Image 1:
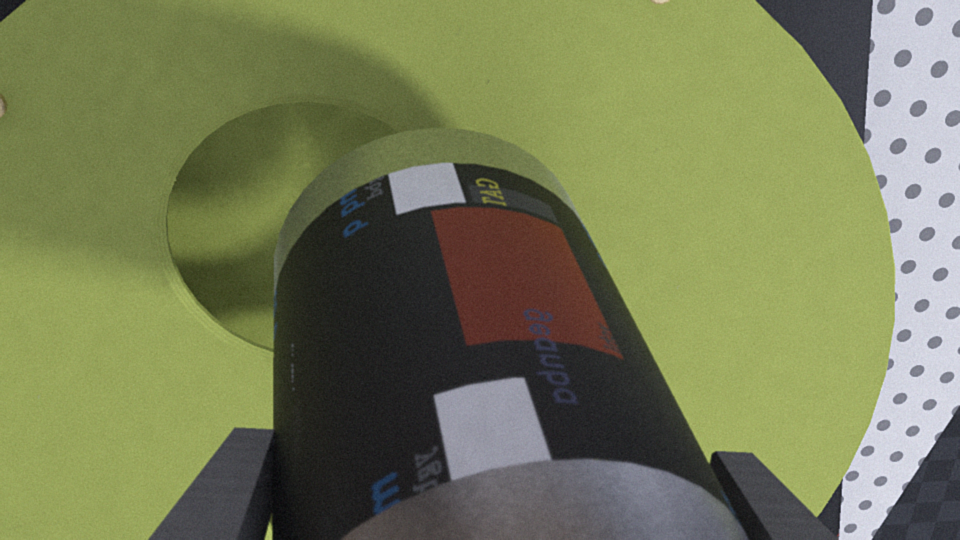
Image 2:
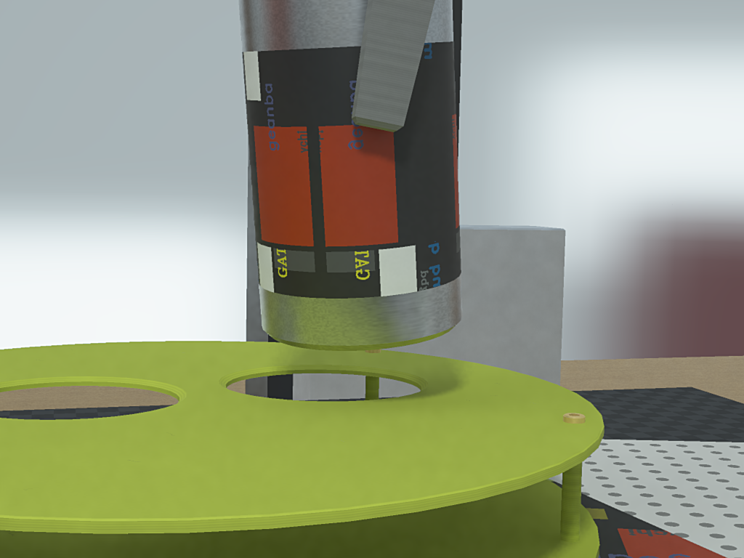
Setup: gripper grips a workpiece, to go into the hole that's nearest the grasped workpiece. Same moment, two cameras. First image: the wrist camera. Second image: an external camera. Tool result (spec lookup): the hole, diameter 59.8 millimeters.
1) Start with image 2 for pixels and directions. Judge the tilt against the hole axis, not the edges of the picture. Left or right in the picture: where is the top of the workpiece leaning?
Left
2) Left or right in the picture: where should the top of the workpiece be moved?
Right
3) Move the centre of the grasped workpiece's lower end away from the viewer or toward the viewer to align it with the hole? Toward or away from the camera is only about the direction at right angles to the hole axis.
Away
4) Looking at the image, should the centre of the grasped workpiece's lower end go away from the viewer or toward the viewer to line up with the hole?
Away
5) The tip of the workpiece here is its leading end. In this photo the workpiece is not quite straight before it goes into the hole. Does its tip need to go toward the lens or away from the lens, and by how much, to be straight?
Toward the lens, 7°
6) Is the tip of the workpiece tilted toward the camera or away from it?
away
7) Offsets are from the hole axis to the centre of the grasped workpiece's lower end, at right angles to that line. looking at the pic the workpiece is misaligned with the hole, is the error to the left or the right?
to the right
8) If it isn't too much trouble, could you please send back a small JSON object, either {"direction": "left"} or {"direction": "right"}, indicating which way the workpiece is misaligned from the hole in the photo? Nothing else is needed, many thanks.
{"direction": "right"}
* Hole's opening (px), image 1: (313,242)
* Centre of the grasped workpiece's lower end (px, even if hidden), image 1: (430,262)
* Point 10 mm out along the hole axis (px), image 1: (309,266)
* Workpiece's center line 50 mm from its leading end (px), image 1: (477,458)
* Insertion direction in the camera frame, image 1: [-0.08, -0.48, 0.87]
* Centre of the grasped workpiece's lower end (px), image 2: (362,325)
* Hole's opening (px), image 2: (324,381)
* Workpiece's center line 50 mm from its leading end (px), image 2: (353,149)
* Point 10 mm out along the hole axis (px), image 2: (324,348)
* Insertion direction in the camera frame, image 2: [-0.02, 1.00, 0.08]
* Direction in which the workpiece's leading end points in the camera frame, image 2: [0.05, 0.98, 0.21]
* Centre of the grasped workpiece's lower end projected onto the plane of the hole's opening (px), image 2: (361,395)
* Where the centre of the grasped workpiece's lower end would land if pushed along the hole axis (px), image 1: (427,215)
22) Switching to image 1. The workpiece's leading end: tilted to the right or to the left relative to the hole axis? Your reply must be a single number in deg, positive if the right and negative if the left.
-7
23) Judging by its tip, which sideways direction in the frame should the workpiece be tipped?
Right
